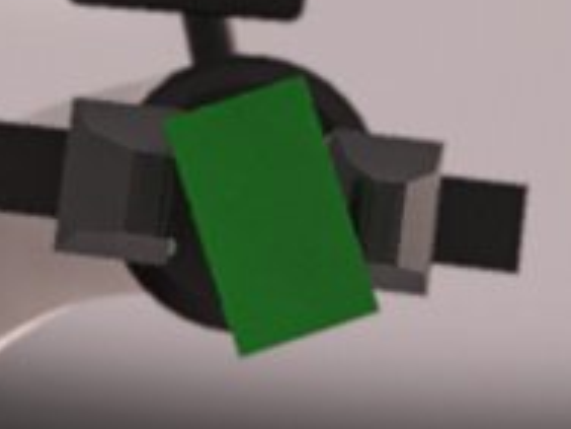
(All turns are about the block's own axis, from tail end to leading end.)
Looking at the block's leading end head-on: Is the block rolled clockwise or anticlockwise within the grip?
Anticlockwise
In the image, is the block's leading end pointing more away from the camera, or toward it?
Toward
